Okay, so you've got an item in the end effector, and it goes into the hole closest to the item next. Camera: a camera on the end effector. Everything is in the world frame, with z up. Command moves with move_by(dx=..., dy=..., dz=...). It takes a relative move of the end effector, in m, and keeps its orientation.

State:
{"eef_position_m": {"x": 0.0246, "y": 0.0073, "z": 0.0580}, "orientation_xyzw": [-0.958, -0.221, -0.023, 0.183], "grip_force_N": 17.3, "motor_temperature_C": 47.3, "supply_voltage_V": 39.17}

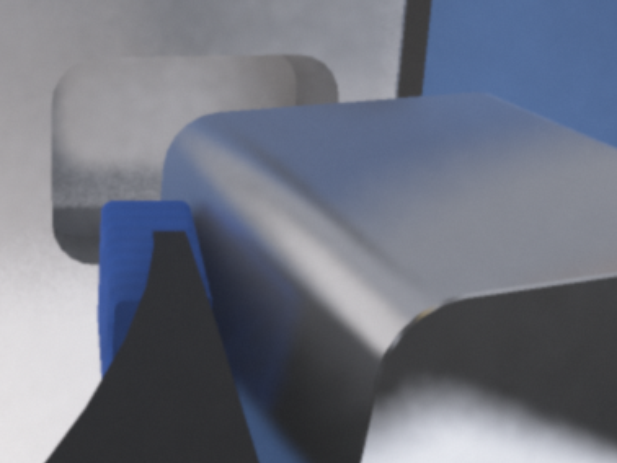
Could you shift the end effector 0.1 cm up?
move_by(dx=0.0000, dy=0.0000, dz=0.0010)

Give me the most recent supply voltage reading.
39.17 V
